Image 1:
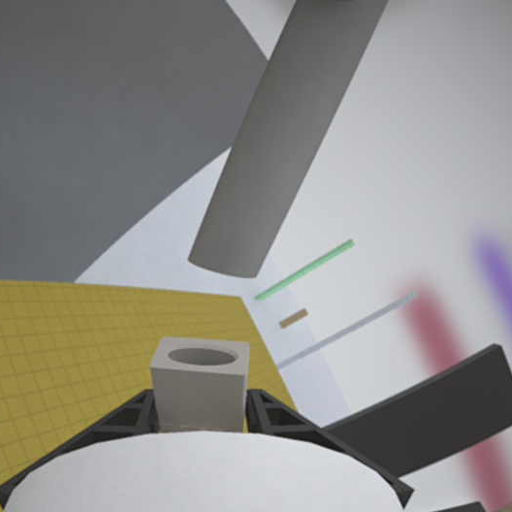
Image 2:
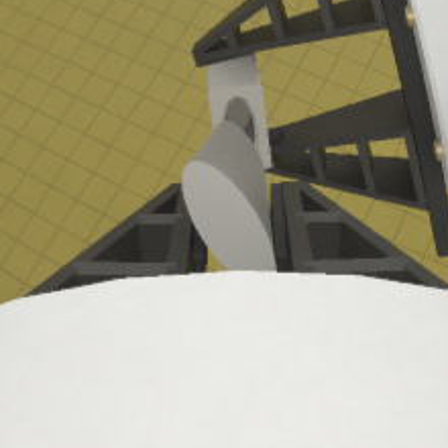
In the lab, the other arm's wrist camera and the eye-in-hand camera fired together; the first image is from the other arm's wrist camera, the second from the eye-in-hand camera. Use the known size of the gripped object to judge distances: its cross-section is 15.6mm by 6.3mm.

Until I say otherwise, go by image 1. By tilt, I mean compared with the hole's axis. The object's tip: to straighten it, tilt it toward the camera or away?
Toward, by 2.2°.
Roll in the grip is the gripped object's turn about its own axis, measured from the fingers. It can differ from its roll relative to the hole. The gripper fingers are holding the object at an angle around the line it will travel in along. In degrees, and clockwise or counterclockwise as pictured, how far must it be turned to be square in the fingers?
31.4 degrees, clockwise
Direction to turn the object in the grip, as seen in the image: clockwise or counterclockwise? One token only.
clockwise
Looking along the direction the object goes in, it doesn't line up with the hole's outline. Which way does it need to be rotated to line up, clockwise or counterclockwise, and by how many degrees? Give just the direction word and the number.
clockwise 24.6
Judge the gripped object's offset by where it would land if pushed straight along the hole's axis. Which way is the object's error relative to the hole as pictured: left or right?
Right
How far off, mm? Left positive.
-5.2 mm
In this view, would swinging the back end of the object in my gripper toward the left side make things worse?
No
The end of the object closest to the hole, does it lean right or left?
It leans left.
